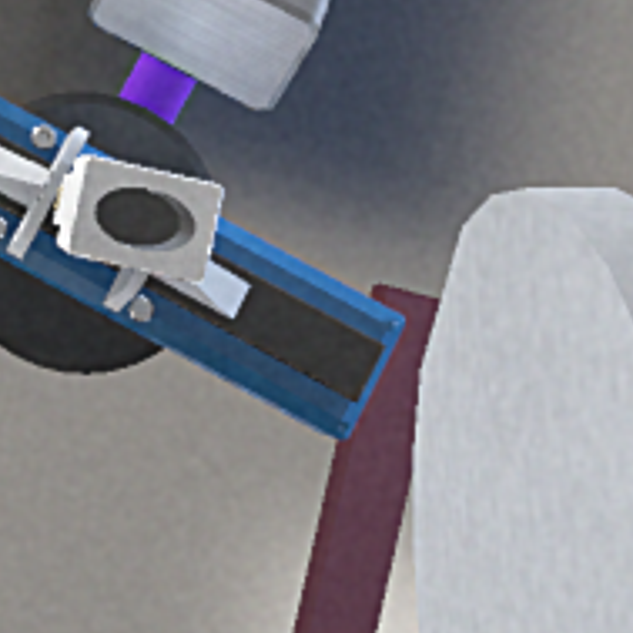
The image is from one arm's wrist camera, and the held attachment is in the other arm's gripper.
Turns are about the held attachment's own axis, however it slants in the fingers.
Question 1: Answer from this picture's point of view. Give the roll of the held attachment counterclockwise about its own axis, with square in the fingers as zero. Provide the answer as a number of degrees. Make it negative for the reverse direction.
+16
